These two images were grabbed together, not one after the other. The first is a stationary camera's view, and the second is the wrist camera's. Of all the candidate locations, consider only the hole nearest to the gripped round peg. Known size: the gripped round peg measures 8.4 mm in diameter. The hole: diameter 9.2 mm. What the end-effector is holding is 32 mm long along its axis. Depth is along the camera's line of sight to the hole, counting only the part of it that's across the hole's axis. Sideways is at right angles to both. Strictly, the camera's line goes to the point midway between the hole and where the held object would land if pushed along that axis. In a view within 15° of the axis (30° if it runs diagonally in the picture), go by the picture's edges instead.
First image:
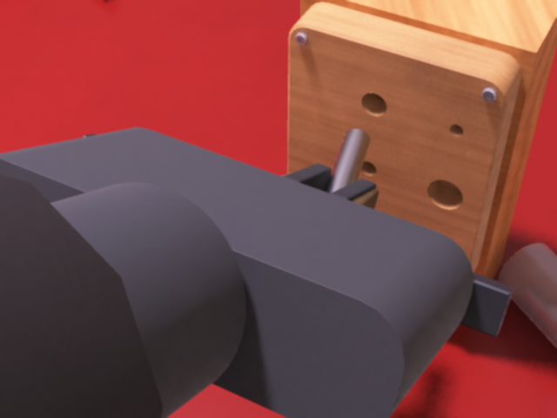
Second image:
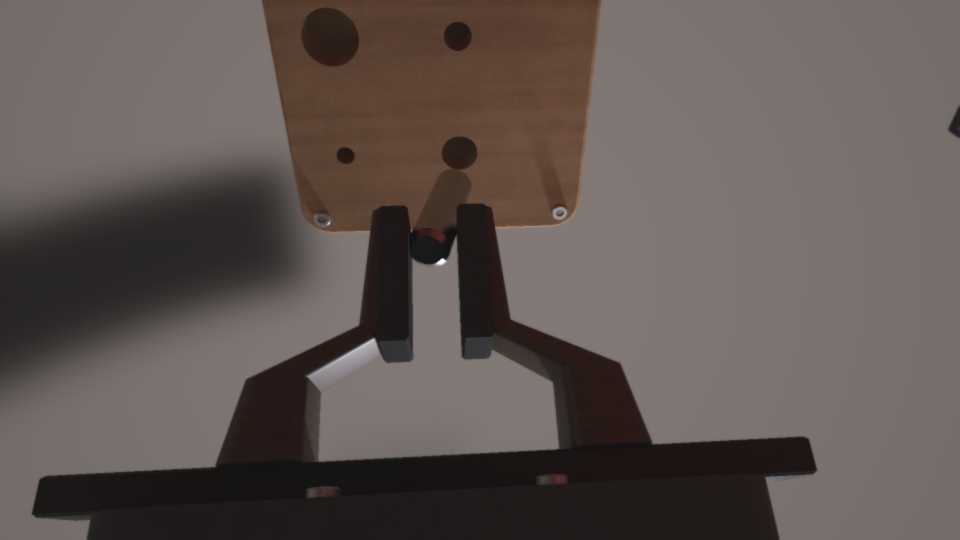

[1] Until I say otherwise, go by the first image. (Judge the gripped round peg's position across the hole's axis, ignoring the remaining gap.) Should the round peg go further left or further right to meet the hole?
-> left

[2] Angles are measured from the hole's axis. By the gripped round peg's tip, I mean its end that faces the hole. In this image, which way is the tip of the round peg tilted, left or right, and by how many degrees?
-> Left, 12 degrees

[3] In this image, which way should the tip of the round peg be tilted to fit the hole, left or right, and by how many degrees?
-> Right, 12 degrees
